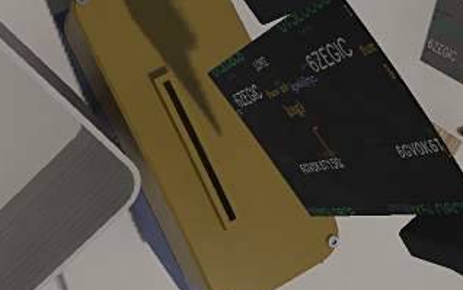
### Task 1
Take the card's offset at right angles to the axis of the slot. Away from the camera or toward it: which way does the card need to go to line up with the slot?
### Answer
toward
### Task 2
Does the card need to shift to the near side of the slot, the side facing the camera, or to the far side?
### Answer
near
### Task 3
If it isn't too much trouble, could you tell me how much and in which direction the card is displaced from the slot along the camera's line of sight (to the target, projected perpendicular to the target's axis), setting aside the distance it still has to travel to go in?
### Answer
7.2 mm away from the camera
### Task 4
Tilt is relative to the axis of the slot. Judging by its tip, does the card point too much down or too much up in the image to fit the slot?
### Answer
down
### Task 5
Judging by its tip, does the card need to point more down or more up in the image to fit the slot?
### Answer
up
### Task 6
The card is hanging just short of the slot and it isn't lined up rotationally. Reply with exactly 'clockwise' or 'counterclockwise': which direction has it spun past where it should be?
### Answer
counterclockwise
